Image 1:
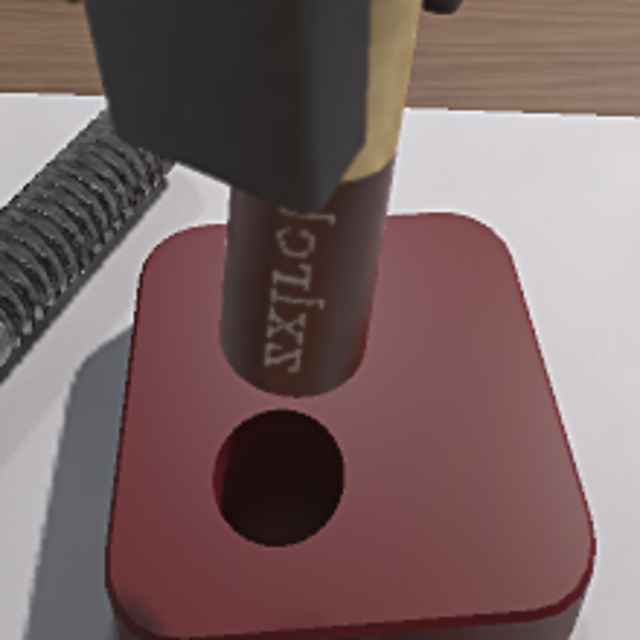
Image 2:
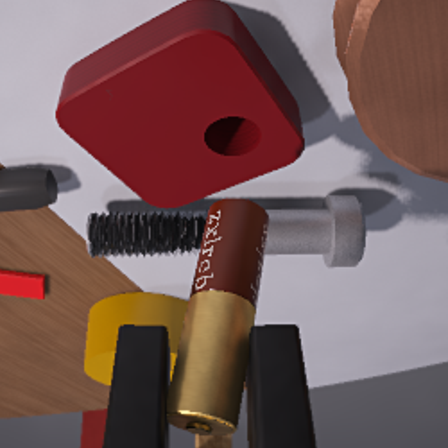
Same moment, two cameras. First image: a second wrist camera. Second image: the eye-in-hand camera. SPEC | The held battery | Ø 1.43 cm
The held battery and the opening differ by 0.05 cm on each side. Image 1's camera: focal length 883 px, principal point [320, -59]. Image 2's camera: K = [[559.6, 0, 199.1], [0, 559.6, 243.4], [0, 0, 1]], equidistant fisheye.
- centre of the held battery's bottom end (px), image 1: [292, 337]
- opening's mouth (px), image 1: [279, 473]
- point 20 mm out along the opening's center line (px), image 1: [274, 371]
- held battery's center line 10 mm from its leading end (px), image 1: [302, 257]
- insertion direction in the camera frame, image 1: [0.00, 0.85, 0.53]
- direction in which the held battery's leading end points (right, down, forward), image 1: [-0.10, 0.92, 0.39]
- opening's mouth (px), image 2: [232, 137]
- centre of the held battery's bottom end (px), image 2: [239, 216]
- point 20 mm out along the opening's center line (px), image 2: [235, 196]
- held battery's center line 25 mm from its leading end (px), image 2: [221, 311]
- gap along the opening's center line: 27.9 mm
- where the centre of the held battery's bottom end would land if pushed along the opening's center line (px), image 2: [234, 130]
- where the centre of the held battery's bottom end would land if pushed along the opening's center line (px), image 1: [296, 487]
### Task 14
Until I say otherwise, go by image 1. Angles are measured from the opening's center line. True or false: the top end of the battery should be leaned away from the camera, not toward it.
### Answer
False
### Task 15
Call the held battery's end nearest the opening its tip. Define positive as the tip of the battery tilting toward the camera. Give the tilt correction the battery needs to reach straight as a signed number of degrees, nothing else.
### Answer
-9
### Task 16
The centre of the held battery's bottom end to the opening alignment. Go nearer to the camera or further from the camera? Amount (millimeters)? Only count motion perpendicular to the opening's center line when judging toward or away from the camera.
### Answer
further, 1.6 mm
